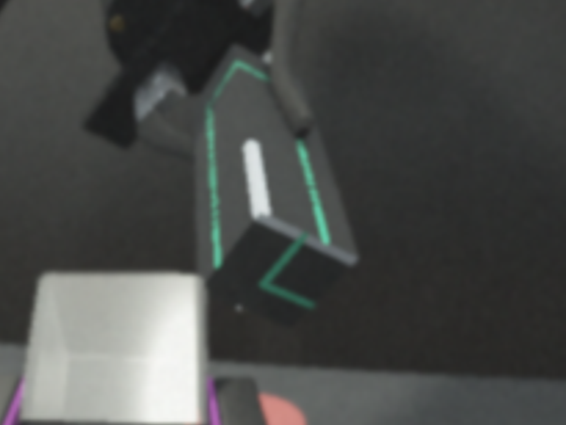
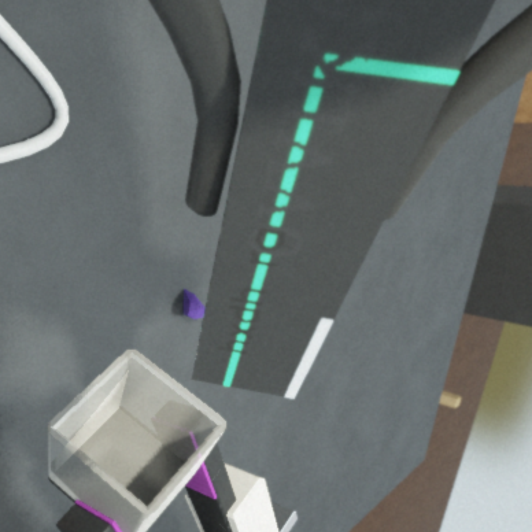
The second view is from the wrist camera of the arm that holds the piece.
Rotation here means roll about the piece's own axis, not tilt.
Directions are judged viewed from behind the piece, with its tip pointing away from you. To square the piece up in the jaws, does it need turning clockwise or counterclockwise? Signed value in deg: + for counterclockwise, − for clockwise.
11

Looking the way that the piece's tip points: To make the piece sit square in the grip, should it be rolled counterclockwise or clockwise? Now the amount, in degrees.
11° counterclockwise
